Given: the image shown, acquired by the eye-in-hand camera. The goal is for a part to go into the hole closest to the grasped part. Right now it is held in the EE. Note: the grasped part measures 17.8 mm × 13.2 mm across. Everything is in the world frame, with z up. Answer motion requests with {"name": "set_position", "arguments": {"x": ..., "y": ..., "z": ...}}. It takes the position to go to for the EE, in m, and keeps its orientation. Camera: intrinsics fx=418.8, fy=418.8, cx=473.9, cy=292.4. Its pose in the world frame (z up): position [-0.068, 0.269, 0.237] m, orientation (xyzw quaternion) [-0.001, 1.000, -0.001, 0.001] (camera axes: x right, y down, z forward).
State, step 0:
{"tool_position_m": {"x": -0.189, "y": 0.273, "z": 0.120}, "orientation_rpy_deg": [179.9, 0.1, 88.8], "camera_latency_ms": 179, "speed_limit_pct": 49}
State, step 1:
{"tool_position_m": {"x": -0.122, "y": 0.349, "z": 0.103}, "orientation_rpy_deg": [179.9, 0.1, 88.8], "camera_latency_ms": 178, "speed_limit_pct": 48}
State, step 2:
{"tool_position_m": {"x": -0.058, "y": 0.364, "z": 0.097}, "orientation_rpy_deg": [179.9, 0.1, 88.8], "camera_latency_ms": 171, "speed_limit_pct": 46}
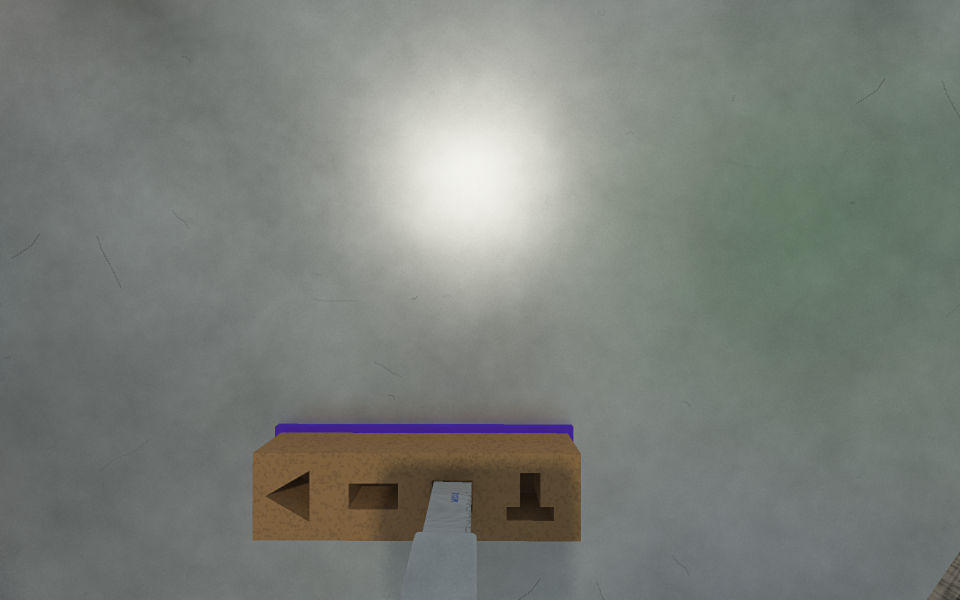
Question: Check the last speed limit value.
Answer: 46%

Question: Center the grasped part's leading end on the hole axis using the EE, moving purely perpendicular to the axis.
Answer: {"name": "set_position", "arguments": {"x": -0.057, "y": 0.367, "z": 0.097}}

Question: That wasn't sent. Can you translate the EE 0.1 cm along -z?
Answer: {"name": "set_position", "arguments": {"x": -0.058, "y": 0.364, "z": 0.096}}
